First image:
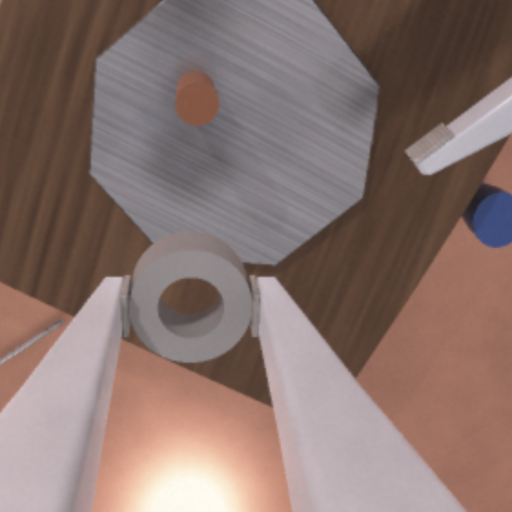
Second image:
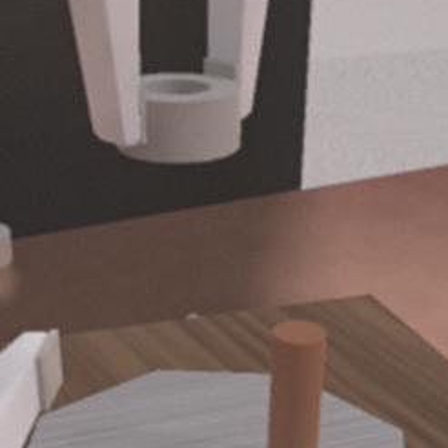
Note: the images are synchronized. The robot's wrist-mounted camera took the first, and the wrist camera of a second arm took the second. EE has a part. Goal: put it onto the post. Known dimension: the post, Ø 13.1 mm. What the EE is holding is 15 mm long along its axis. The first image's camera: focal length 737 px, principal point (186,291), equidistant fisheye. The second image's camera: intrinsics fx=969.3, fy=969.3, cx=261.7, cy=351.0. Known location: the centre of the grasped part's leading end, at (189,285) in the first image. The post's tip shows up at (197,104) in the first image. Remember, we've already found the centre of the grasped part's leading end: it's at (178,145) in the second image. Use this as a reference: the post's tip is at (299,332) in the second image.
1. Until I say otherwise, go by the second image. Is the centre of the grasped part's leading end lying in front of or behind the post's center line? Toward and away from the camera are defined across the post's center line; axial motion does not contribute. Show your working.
Leading end at (178,145), post at (299,332)
Gap along the axis ≈ 36.4 mm
Pushed straight on, it lands at (179,278)
Its miss has a component of 49.7 px away from the viewer
Scale that way ≈ 1.62 px/mm
Offset = 49.7 / 1.62 = 30.7 mm
=> behind

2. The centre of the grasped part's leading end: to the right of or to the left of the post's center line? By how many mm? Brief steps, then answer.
Leading end at (178,145), post at (299,332)
Gap along the axis ≈ 36.4 mm
Pushed straight on, it lands at (179,278)
Its miss has a component of 121.5 px to the left
Scale that way ≈ 3.92 px/mm
Offset = 121.5 / 3.92 = 31.0 mm
=> 31.0 mm left

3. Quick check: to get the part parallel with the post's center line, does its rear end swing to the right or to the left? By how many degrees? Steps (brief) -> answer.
Leading end at (178,145)
10 mm back along its center line: (177,105)
If it were straight, that would be at (178,105)
The difference has a component of 0.8 px to the left
At about 4.06 px/mm, that's 0.8 / 4.06 = 0.2 mm
Its rear end leans asin(0.2 / 10) = 1° that way, so its leading end points to the right
=> 1° right

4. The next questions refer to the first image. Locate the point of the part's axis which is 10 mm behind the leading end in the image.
(190,301)

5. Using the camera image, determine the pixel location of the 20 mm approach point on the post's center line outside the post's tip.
(198,114)

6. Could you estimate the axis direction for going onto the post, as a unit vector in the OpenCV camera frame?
[0.00, -0.38, 0.92]

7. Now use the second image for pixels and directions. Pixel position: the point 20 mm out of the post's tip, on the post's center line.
(304,254)

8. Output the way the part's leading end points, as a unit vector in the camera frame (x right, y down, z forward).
[-0.02, 0.88, 0.47]

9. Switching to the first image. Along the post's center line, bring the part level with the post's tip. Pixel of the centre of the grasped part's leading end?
(189,242)
